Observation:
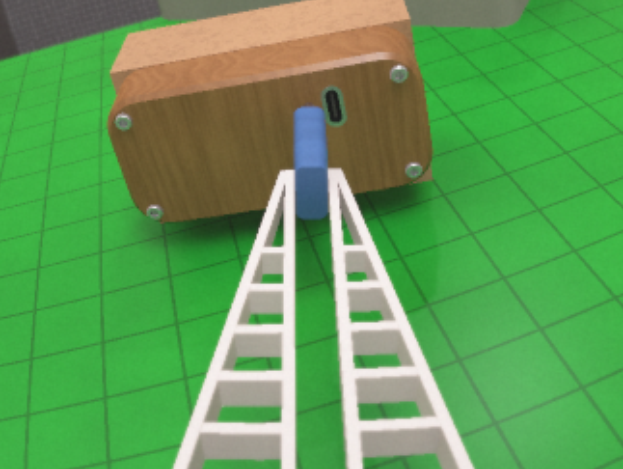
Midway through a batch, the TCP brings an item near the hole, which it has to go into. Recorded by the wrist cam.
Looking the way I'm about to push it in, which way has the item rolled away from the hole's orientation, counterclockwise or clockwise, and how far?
Clockwise, 10°.
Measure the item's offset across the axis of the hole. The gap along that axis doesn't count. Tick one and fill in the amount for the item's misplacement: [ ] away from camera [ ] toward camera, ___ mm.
Away from camera, 1 mm
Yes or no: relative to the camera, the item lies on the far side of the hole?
Yes
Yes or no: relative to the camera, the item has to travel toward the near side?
Yes
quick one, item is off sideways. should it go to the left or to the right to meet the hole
to the right
